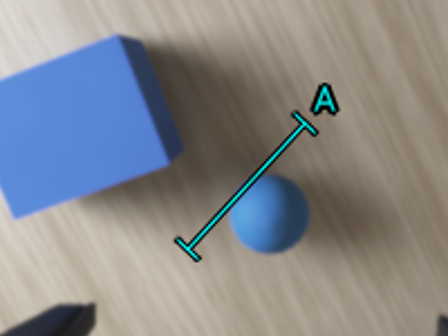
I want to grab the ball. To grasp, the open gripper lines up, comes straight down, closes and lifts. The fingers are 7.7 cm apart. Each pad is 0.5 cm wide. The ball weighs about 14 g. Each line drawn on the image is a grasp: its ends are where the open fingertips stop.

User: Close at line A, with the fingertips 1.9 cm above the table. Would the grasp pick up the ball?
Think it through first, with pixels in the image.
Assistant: Open fingertips: (187, 249) and (304, 123)
Way in: clear.
The fingers overlap it by 0.9 cm from their tips.
They meet a corner or a slope.
That's too steep for friction to hold.
Answer: No
